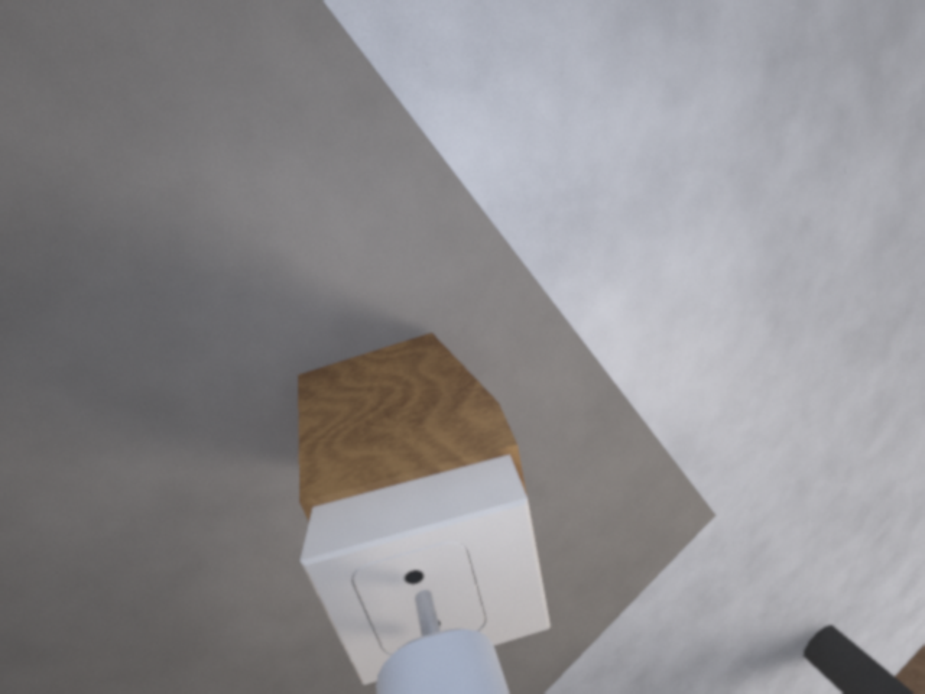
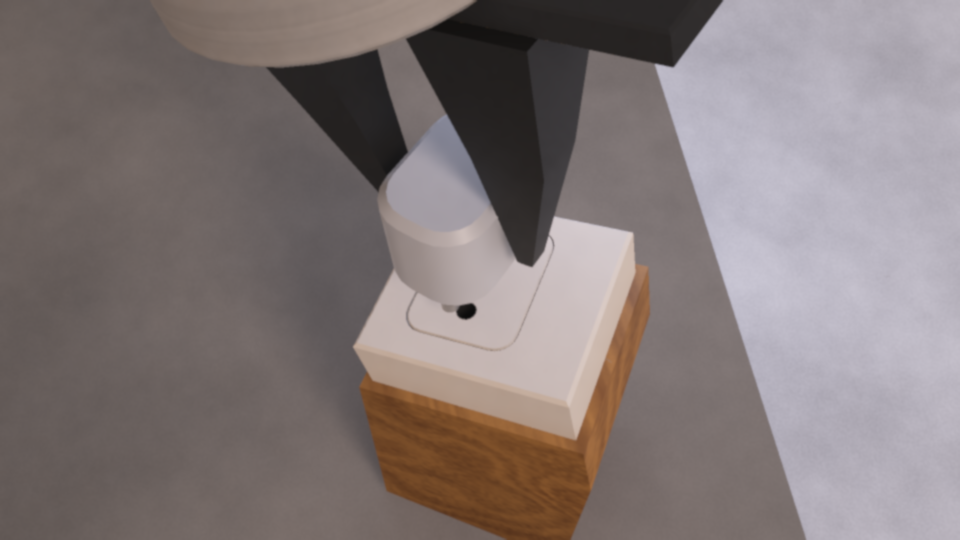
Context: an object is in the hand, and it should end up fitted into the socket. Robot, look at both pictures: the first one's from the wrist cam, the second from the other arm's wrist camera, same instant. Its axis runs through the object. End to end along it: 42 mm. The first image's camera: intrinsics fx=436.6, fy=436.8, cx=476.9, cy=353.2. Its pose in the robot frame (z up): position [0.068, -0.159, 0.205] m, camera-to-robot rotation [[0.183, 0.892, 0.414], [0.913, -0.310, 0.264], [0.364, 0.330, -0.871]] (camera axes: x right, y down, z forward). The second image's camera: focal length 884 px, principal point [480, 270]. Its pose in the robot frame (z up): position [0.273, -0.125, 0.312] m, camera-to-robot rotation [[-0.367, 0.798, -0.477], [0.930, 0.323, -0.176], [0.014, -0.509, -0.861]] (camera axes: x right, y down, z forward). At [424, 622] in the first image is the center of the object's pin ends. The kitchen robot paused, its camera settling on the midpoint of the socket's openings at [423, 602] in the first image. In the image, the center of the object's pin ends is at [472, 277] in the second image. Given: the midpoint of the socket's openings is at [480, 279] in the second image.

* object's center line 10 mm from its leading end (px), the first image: [431, 660]
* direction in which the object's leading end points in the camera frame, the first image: [-0.28, -0.34, 0.90]
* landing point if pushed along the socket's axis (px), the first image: [423, 608]
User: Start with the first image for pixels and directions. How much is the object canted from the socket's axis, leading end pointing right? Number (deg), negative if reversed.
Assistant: -6
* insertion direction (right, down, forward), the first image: [-0.17, -0.39, 0.91]
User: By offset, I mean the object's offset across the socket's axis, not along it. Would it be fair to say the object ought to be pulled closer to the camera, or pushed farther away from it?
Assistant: pulled
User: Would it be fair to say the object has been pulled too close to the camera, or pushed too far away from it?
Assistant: pushed
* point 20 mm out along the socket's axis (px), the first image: [428, 684]
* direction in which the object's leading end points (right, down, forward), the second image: [0.06, 0.55, 0.84]
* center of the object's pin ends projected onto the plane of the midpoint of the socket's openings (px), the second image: [475, 286]
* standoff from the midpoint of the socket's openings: 4.0 mm
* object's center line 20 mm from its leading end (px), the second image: [466, 229]
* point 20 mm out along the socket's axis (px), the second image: [465, 231]
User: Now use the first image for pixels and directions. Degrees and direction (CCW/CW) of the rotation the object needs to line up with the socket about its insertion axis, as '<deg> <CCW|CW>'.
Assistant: 12 CCW
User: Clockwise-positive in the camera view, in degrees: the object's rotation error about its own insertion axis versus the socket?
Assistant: 12°
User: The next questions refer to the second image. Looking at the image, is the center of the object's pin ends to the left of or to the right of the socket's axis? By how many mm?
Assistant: left, 1.7 mm
